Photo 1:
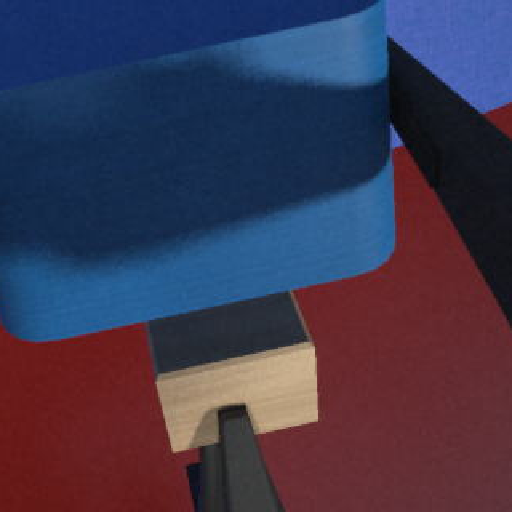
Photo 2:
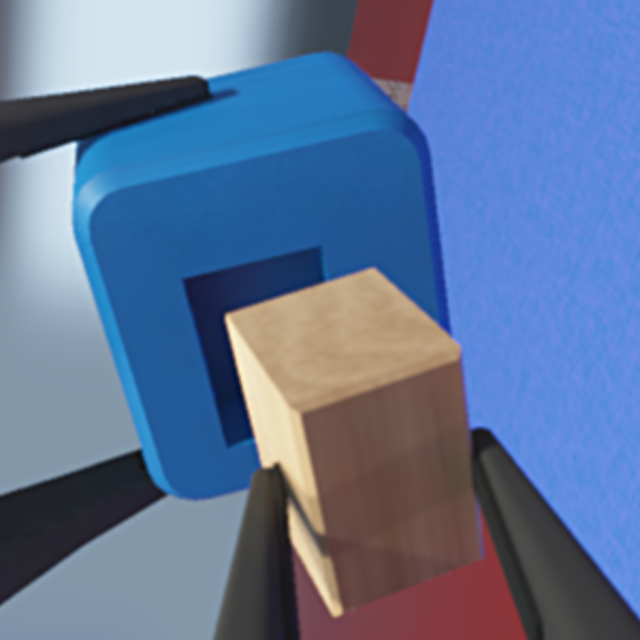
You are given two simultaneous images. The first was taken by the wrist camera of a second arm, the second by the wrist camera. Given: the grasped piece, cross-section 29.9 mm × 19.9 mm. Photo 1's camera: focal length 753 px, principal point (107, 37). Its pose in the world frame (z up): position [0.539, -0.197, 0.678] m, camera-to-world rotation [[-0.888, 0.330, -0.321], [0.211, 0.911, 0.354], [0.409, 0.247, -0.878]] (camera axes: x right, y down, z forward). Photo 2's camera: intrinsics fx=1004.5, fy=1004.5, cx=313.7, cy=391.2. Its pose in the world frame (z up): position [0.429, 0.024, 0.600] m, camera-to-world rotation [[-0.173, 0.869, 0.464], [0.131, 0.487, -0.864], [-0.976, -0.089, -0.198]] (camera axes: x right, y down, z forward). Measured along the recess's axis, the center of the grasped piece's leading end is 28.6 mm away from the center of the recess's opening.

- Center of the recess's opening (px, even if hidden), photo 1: (157, 219)
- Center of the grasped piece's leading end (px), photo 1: (221, 316)
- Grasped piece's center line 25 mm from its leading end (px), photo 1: (232, 390)
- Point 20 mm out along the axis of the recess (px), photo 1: (175, 306)
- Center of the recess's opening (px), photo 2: (272, 351)
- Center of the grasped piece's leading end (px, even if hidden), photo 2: (318, 388)
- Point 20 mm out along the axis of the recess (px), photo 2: (292, 415)
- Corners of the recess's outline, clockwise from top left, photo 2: (181, 278), (321, 245), (353, 417), (226, 449)
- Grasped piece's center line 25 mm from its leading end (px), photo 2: (393, 487)
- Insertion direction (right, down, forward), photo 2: [-0.19, -0.49, 0.85]
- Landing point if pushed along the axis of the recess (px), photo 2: (284, 299)
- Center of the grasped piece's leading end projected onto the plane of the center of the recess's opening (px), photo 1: (201, 196)
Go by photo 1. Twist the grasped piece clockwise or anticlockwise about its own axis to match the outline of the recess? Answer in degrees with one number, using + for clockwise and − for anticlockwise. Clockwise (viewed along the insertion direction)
0
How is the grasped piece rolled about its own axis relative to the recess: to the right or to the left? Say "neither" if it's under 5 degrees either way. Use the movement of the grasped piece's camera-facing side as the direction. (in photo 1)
neither
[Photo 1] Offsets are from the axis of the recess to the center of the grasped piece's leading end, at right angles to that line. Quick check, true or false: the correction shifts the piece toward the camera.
True
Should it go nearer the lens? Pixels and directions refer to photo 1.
Yes
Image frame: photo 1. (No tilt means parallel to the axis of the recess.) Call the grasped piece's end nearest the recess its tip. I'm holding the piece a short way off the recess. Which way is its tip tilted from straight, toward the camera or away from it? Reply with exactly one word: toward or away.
toward
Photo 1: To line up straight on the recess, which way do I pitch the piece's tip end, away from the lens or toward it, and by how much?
Away from the lens, 9°
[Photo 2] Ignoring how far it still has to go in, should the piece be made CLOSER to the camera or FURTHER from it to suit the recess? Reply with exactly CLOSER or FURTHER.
FURTHER
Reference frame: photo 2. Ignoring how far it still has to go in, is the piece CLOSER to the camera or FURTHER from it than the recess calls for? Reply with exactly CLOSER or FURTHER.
CLOSER
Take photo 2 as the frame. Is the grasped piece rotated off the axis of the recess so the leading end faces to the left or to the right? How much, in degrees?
Left, 9 degrees
